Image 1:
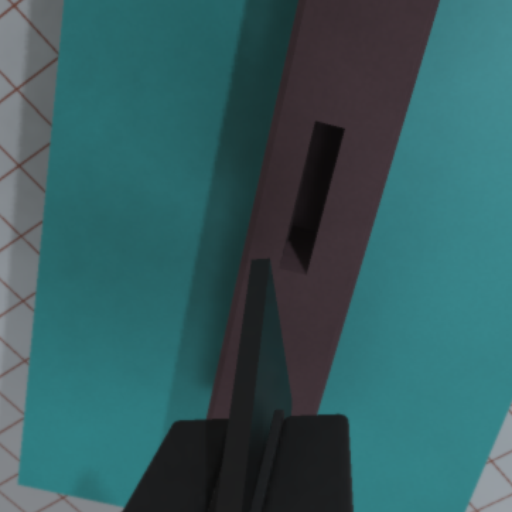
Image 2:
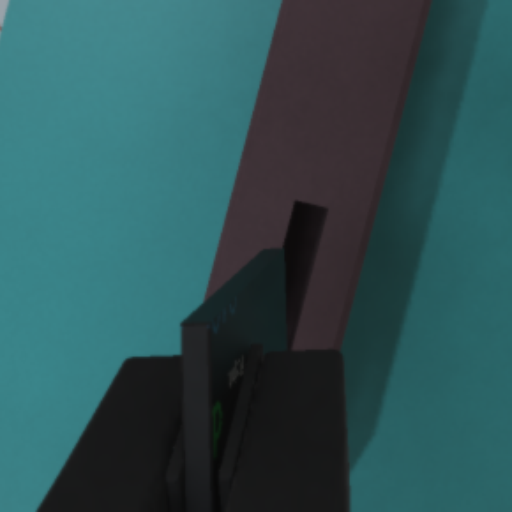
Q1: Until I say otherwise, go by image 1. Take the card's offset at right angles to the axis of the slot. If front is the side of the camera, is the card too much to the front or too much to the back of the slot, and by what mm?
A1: Too much to the back, 2.8 mm.
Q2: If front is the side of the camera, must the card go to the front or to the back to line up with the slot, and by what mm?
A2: To the front, 2.8 mm.
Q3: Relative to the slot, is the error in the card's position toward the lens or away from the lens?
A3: Away from the lens
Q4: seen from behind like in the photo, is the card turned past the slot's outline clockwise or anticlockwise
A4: anticlockwise
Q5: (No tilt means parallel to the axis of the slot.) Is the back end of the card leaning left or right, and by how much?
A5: Right, 8°
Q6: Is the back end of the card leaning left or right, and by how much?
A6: Right, 8°
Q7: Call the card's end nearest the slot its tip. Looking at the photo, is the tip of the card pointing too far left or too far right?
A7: It's pointing too far left.
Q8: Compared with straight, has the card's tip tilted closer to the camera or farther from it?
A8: Closer to the camera.
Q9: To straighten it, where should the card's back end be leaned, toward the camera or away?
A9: It should be leaned toward the camera.
